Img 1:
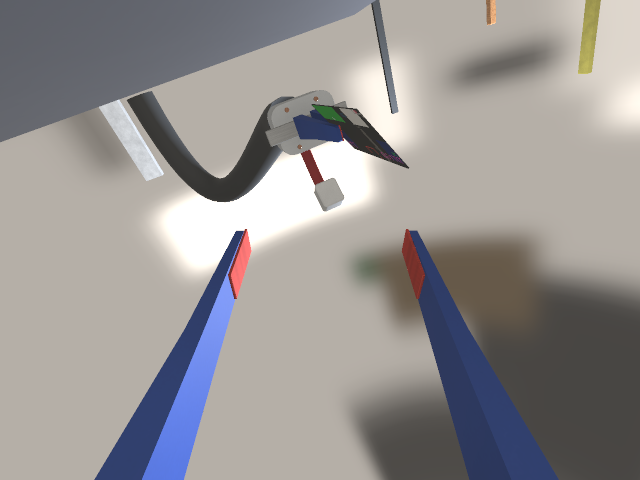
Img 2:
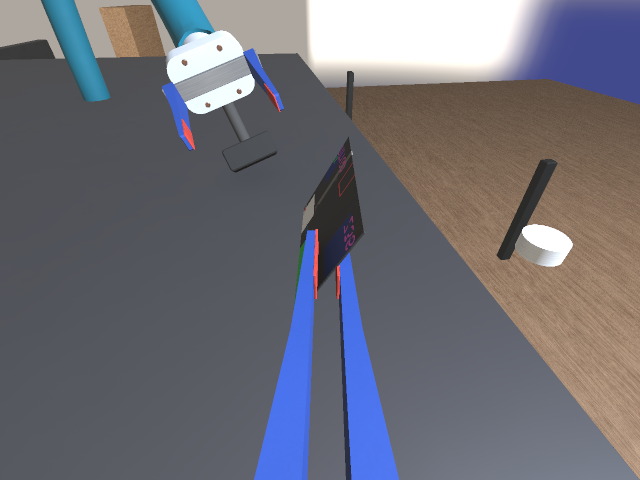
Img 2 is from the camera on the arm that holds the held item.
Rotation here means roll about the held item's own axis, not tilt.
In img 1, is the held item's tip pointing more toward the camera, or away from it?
Toward

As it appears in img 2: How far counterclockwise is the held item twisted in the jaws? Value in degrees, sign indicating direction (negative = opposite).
-29.7
